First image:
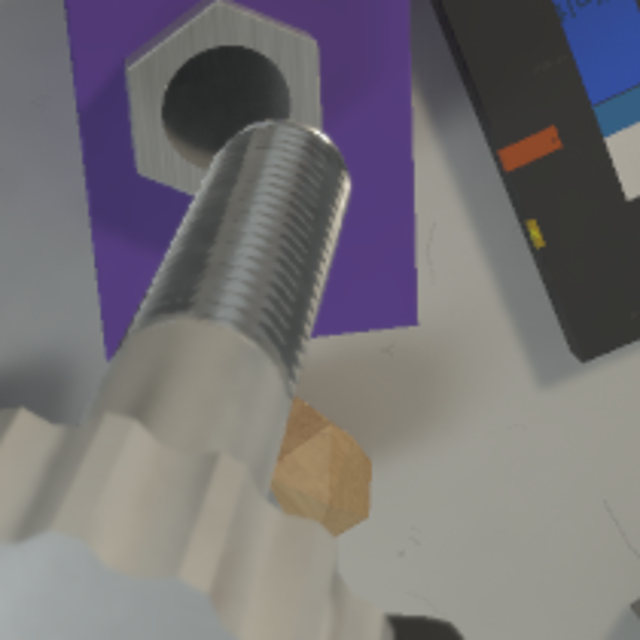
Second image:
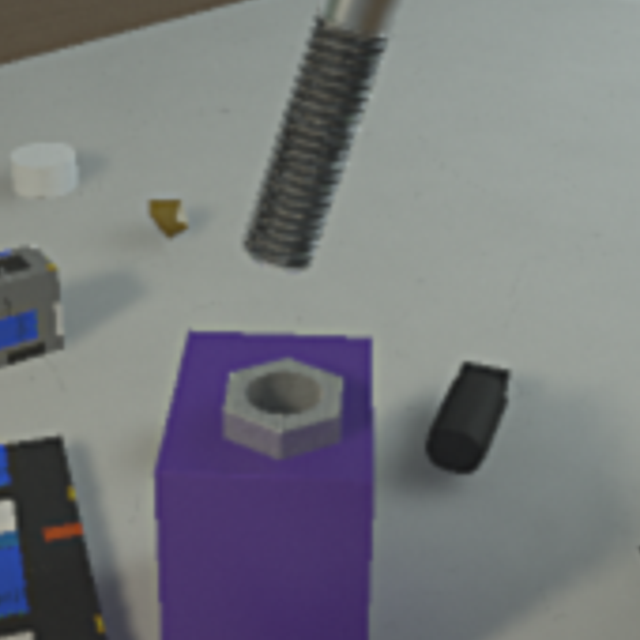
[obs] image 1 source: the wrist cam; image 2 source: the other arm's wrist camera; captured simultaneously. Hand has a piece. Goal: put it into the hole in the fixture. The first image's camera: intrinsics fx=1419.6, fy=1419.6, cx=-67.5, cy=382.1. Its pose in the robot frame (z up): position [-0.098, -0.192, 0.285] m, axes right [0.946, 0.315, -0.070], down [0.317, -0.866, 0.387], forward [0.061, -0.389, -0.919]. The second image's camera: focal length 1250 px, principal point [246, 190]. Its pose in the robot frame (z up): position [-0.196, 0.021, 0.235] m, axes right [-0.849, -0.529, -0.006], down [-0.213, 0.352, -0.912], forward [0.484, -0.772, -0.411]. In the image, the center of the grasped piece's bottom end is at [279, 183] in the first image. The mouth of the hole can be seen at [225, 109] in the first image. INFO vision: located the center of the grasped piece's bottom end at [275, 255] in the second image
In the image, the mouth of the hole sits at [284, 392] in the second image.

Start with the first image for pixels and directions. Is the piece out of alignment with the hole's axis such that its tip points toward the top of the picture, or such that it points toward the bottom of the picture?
up
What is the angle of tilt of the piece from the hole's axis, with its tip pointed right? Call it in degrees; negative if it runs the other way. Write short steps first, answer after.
Tip at [279, 183]
50 mm back along its center line: [218, 338]
If it were straight, that would be at [350, 300]
The difference has a component of 123.4 px left
At about 9.07 px/mm, that's 123.4 / 9.07 = 13.6 mm
Its rear end leans asin(13.6 / 50) = 16° that way, so its tip points right
Answer: +16
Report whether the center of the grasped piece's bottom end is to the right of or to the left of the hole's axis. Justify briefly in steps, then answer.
Tip at [279, 183], hole at [225, 109]
Gap along the axis ≈ 40.9 mm
Pushed straight in, it lands at [242, 120]
Its miss has a component of 17.4 px right
Scale that way ≈ 6.0 px/mm
Offset = 17.4 / 6.0 = 2.9 mm
Answer: right
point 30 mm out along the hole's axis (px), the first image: [250, 151]
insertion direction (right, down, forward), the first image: [0.07, -0.39, 0.92]
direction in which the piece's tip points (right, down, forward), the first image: [0.34, -0.47, 0.82]
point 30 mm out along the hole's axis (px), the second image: [284, 296]
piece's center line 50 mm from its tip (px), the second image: [334, 78]
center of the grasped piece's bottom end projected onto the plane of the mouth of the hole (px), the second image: [275, 387]
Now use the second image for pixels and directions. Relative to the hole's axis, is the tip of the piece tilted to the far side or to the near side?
near side
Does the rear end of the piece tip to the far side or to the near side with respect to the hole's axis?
far side
